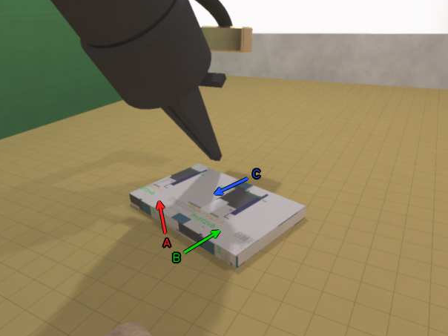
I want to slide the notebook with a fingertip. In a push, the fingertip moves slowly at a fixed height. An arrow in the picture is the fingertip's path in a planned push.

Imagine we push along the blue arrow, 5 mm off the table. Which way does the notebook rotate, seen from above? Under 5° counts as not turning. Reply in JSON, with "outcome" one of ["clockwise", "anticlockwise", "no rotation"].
{"outcome": "anticlockwise"}
